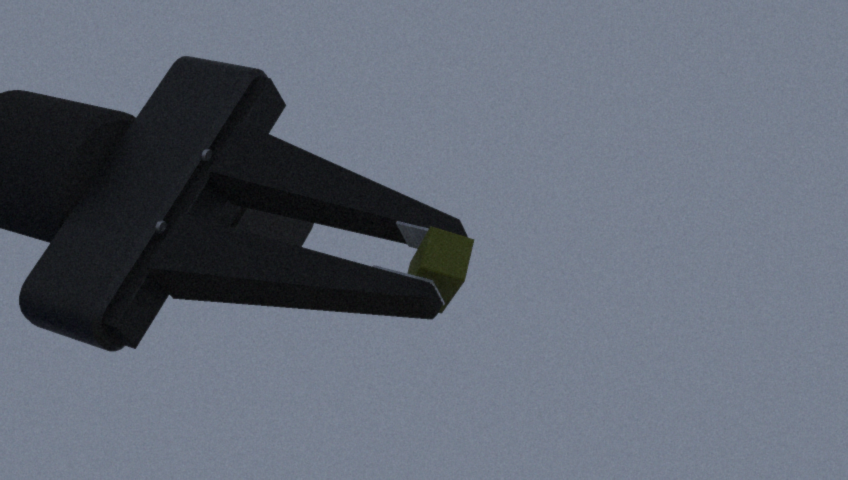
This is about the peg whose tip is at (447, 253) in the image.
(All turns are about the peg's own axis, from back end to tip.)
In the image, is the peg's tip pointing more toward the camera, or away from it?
Toward

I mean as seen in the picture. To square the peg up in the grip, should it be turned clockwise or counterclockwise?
Clockwise
